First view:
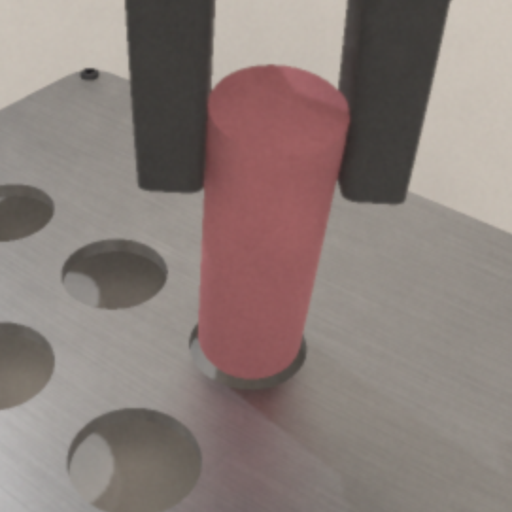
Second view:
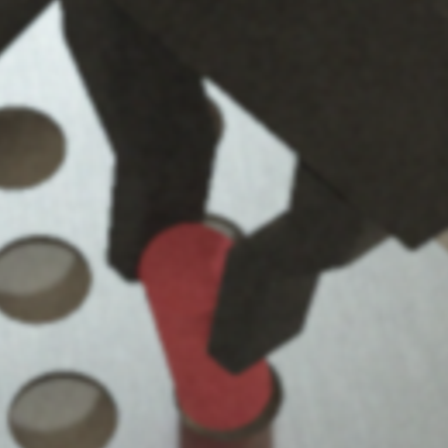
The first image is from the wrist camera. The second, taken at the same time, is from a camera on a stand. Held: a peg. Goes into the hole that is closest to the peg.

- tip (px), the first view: (249, 334)
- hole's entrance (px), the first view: (248, 344)
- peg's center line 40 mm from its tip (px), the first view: (273, 153)
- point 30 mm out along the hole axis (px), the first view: (261, 199)
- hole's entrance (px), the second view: (228, 393)
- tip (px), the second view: (223, 386)
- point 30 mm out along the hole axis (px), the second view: (229, 300)
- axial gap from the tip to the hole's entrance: 3.7 mm
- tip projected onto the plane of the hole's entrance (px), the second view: (223, 397)
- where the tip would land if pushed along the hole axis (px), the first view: (248, 350)
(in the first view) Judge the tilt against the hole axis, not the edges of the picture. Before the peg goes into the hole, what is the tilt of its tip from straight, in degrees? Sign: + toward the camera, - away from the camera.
-10°
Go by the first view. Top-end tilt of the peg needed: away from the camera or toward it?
The top end needs tilting 10° away from the camera.
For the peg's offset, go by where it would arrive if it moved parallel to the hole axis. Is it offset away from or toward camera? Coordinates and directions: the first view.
Toward
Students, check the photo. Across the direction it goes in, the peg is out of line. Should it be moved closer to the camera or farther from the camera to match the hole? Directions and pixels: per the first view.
Farther
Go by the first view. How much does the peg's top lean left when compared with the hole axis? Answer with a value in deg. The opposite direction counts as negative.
-1
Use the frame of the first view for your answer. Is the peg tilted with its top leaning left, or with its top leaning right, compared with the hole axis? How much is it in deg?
right, 1°
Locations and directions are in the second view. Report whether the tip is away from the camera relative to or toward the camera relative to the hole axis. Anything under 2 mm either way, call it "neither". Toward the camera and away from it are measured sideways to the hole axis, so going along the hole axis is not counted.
neither
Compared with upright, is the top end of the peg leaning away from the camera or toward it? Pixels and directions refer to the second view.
toward
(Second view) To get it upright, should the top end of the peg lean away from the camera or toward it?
away
